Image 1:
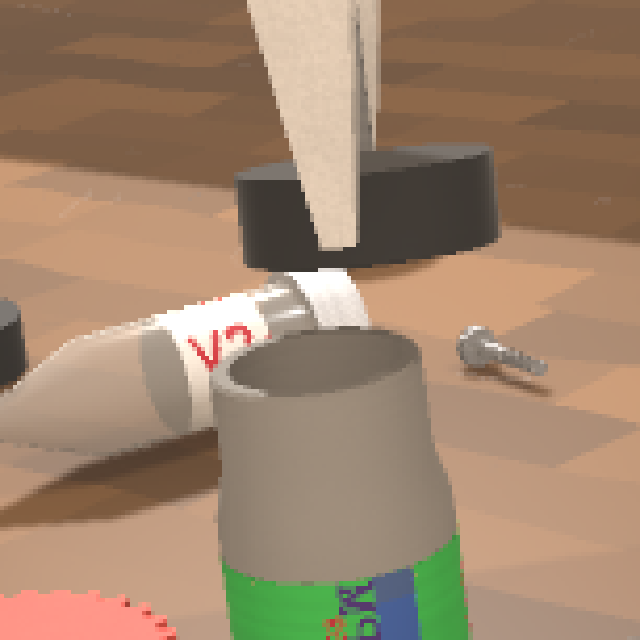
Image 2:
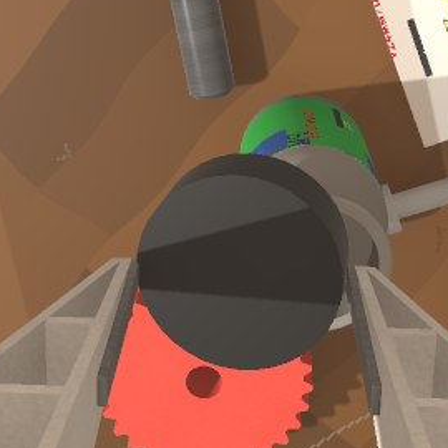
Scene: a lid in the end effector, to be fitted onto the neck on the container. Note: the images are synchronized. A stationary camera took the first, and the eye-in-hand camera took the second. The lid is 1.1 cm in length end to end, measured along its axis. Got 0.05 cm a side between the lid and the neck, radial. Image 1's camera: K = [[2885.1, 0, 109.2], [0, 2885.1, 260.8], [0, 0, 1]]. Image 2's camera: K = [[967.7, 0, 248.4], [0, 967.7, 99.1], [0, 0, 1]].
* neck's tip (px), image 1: [314, 361]
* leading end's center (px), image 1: [371, 250]
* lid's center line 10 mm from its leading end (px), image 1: [363, 170]
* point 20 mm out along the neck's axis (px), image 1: [293, 202]
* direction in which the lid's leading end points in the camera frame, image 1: [0.12, 0.99, 0.11]
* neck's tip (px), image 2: [318, 265]
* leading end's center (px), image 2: [250, 246]
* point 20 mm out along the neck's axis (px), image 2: [326, 321]
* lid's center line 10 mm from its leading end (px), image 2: [239, 272]
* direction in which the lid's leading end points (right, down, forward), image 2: [0.18, -0.25, 0.95]
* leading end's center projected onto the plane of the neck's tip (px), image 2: [251, 223]
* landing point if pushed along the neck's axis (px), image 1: [381, 324]

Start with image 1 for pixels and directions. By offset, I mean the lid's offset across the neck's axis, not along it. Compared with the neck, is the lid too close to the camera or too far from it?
Too far

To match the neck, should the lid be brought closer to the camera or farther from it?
Closer

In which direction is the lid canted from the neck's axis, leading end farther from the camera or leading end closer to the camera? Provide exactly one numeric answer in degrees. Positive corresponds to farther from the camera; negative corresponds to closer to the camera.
-10

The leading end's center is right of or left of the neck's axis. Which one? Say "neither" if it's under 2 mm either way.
right

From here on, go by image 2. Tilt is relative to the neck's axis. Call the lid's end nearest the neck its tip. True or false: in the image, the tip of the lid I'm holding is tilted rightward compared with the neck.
True

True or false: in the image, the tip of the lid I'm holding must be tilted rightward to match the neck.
False
